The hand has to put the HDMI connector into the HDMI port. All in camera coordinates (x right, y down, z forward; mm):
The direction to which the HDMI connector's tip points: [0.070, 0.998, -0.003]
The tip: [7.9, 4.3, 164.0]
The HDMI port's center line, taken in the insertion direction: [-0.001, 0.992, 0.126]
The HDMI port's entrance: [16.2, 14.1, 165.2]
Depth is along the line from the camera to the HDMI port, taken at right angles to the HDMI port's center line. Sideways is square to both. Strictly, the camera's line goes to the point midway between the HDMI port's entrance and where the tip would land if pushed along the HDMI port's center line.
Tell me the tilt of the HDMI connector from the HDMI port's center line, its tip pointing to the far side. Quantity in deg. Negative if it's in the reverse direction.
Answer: -7
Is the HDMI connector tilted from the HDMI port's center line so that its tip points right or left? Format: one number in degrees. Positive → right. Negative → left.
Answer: +5
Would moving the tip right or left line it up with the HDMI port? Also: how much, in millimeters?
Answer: right, 8.3 mm
